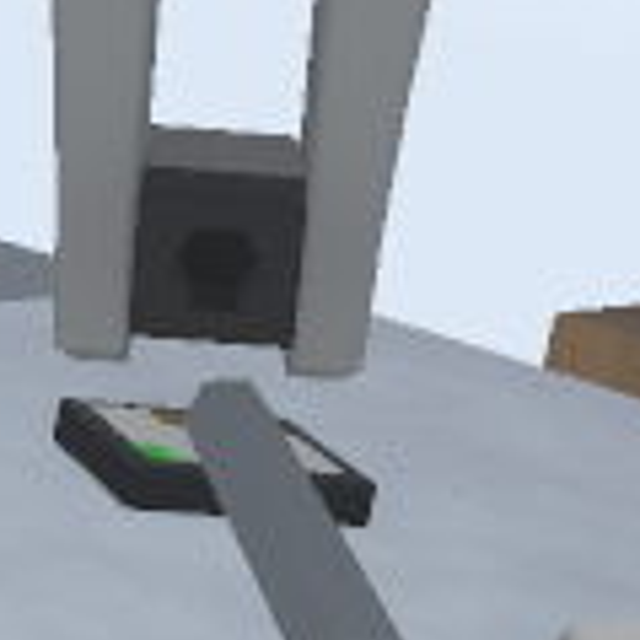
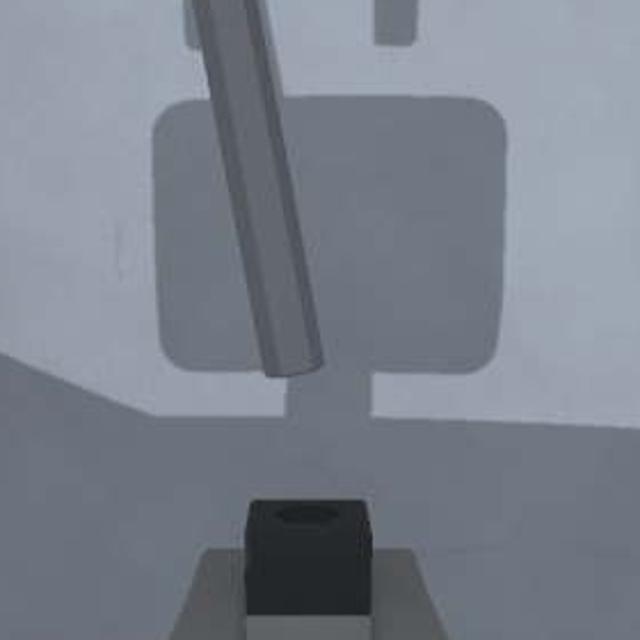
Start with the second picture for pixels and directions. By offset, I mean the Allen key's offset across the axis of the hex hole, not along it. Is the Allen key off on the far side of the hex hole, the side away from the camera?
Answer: Yes
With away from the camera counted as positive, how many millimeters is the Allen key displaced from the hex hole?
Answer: 6.5 mm
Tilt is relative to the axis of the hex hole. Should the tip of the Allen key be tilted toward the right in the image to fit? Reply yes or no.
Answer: no
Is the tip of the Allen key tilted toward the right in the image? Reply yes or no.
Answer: yes
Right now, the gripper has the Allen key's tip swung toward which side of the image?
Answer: Right
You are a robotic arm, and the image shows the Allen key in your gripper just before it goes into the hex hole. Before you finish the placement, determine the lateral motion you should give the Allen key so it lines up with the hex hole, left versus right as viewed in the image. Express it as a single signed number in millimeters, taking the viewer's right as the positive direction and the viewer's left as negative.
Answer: +1.2 mm
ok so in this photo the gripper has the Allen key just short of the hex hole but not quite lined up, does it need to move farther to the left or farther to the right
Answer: farther to the right
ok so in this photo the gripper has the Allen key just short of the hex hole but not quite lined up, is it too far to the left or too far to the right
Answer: too far to the left
